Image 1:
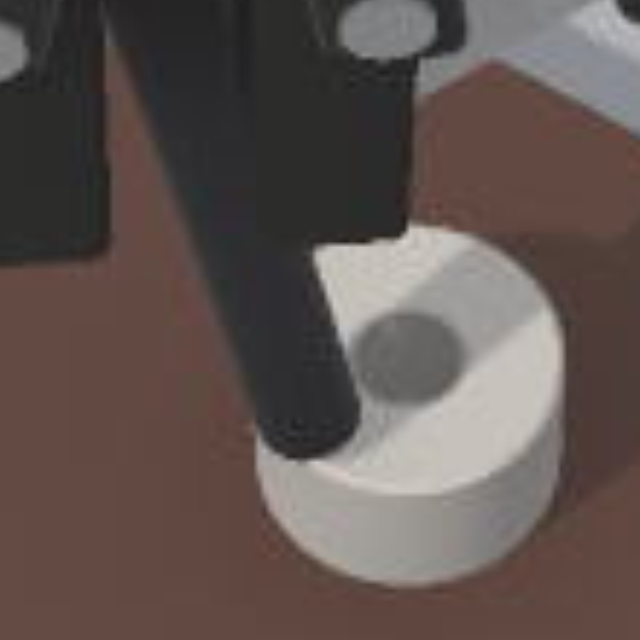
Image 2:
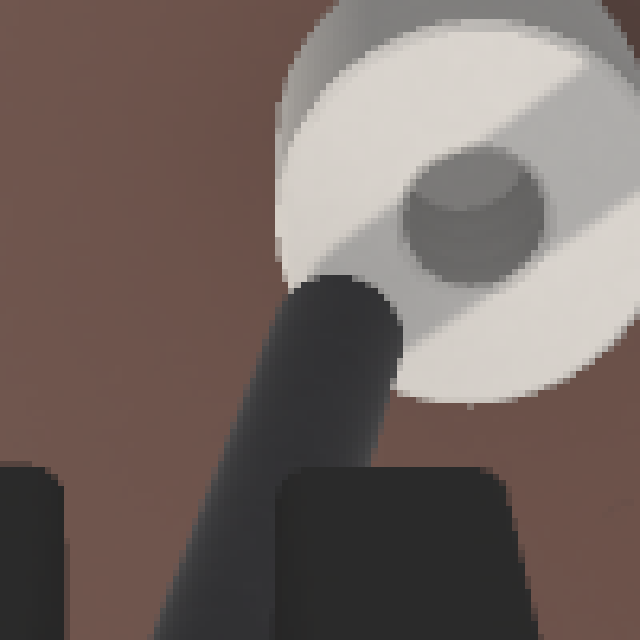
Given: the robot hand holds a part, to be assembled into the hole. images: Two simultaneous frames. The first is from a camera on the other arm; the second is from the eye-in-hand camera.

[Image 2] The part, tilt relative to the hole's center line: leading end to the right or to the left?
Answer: right
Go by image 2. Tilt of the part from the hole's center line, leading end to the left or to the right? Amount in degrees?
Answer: right, 8°
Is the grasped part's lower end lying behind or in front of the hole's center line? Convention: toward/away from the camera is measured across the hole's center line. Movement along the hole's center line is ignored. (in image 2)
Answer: behind
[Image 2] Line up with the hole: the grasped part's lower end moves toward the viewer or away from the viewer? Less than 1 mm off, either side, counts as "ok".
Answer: toward
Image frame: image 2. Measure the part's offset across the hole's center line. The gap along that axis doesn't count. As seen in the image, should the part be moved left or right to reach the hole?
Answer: Right
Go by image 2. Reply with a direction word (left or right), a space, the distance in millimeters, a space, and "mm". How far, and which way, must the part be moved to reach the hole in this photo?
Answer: right 7 mm
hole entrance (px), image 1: (407, 354)
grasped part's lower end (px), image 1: (308, 413)
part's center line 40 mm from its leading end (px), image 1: (178, 40)
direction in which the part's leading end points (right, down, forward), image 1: [0.12, 0.48, 0.87]
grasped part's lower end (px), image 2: (337, 338)
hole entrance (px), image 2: (474, 222)
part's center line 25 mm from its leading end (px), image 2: (255, 585)
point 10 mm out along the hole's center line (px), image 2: (487, 304)
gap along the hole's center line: 2 mm
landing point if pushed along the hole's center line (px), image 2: (336, 318)
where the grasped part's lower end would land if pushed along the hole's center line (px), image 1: (309, 434)
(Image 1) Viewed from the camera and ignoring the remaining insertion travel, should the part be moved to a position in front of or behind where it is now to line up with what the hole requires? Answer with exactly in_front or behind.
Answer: behind
